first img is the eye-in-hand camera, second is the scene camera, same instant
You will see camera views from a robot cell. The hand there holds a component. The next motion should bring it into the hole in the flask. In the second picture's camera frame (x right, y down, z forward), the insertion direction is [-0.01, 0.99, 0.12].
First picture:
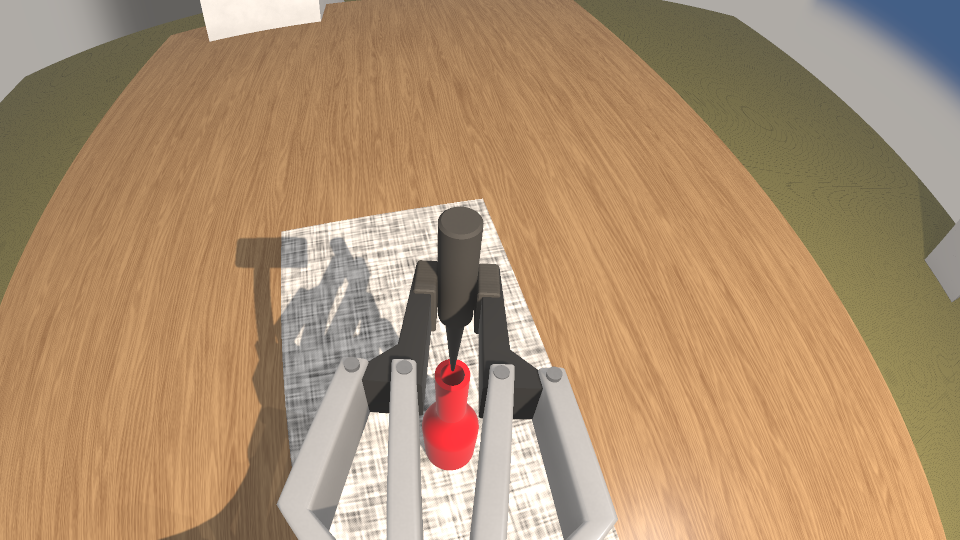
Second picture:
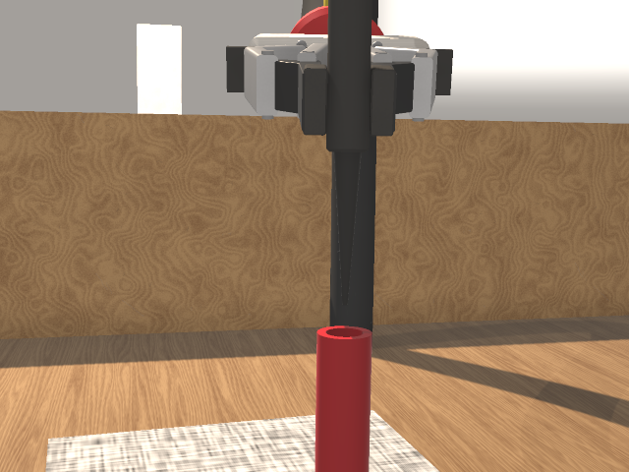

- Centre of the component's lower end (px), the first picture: [452, 369]
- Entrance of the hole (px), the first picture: [452, 374]
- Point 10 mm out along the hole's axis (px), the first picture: [452, 366]
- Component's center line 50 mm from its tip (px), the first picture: [455, 315]
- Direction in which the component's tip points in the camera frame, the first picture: [-0.07, 0.62, 0.78]
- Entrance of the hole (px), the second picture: [344, 332]
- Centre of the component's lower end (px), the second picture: [344, 304]
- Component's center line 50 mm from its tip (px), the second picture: [347, 153]
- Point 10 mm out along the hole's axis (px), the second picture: [345, 302]
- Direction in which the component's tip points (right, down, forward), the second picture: [-0.01, 0.99, 0.12]
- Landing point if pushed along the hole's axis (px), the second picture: [344, 331]
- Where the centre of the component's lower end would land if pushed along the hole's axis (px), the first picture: [452, 377]

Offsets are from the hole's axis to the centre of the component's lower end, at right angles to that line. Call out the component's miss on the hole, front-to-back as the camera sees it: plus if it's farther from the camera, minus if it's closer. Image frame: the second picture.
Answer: +1.5 mm

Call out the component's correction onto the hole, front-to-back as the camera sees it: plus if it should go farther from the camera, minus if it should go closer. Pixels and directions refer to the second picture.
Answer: -1.5 mm
